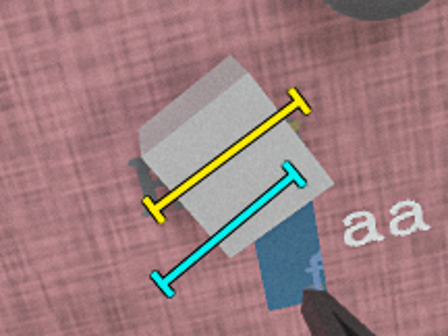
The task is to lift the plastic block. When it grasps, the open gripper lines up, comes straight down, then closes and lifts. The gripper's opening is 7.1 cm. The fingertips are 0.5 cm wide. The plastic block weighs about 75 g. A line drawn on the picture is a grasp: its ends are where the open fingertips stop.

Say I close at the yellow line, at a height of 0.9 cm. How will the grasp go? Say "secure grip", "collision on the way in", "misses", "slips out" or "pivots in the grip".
secure grip
